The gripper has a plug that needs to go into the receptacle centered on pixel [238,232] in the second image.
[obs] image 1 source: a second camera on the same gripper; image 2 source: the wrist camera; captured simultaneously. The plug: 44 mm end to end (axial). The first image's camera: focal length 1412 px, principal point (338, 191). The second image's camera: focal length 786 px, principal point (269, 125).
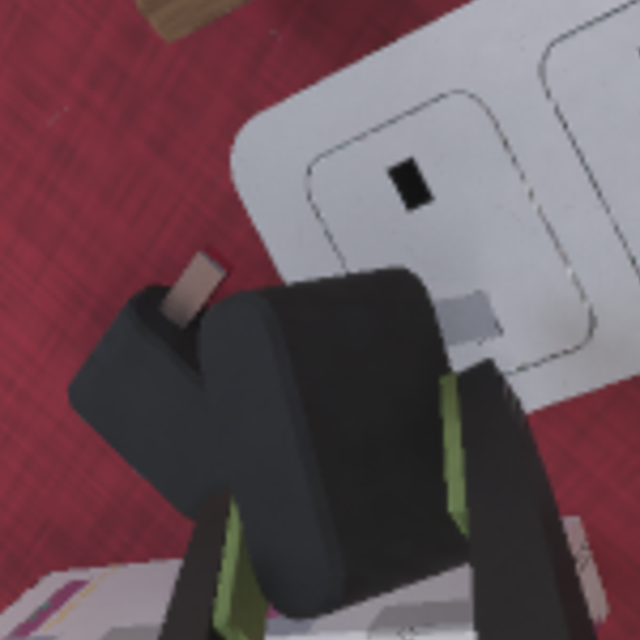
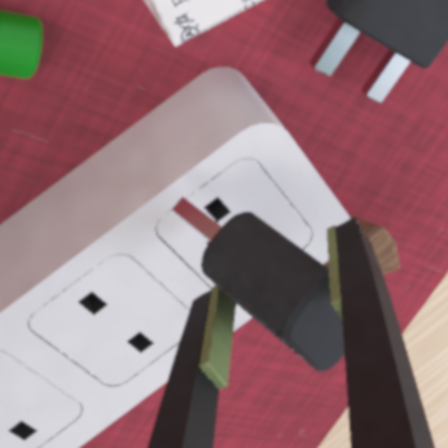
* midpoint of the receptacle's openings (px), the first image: (444, 251)
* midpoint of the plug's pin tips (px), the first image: (508, 392)
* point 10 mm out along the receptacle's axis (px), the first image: (419, 273)
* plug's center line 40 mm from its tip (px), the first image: (283, 450)
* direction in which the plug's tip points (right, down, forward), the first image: [0.76, -0.08, 0.65]
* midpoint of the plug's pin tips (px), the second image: (198, 224)
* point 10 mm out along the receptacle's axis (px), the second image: (250, 254)
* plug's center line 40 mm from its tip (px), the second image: (318, 318)
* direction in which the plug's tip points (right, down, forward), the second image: [-0.72, -0.46, 0.53]
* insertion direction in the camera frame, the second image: [-0.36, -0.48, 0.80]
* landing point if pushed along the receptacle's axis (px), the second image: (185, 200)
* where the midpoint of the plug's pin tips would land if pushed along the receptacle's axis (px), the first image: (532, 361)
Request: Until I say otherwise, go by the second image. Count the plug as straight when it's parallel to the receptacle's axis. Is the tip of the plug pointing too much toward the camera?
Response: Yes
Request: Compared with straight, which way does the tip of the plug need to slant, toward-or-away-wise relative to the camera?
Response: Away from the camera
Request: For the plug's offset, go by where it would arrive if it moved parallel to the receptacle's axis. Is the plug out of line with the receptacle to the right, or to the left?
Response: left
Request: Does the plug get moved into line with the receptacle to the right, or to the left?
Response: right
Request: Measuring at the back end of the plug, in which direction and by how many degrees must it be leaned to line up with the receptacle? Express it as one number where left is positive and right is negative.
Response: +20.5°
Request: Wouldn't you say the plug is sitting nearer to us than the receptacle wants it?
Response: Yes
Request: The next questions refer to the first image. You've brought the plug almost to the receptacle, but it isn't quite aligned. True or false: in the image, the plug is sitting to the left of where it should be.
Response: False
